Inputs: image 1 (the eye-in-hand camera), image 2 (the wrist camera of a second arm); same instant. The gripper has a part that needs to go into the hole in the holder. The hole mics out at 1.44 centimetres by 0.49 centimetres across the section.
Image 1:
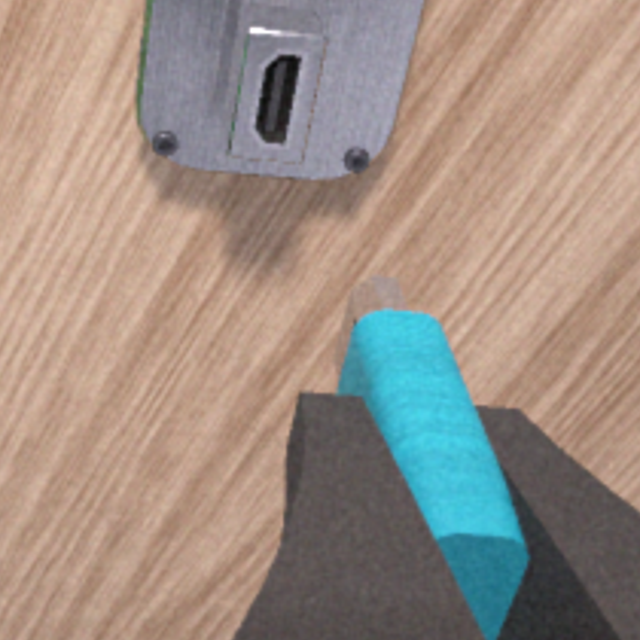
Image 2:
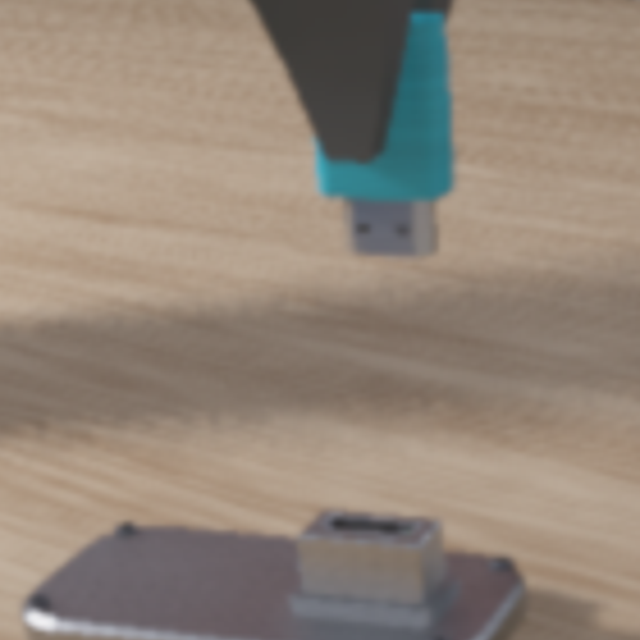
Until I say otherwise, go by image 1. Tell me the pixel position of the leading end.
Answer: [361, 326]

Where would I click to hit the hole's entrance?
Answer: [276, 99]

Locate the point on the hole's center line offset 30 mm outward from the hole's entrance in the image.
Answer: [309, 217]

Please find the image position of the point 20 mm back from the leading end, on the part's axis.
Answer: [406, 475]

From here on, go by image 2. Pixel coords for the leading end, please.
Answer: [390, 253]

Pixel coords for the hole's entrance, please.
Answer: [369, 526]

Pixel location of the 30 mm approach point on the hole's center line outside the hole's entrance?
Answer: [355, 344]

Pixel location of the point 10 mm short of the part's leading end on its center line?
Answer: [386, 186]

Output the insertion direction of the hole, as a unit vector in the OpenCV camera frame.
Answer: [0.05, 0.88, 0.47]

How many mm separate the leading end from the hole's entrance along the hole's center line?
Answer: 43.0 mm

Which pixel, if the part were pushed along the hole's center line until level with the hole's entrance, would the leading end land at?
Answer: [408, 518]

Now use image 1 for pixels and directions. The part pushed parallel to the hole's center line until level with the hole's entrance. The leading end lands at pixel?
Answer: [301, 132]

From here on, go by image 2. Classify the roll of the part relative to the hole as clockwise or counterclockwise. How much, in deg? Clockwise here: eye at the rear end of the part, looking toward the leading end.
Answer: 0.0°

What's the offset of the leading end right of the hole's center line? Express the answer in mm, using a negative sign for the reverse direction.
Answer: 6.2

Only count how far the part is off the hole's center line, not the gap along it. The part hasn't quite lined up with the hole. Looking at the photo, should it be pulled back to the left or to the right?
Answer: It should be pulled back to the left.

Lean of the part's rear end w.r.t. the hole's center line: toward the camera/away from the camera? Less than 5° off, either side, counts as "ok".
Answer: ok

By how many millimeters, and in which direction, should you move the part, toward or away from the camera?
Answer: 2.3 mm toward the camera

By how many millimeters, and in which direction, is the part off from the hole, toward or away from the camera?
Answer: 2.3 mm away from the camera

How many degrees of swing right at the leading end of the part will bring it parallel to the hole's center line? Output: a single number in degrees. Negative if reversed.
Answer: 0.5
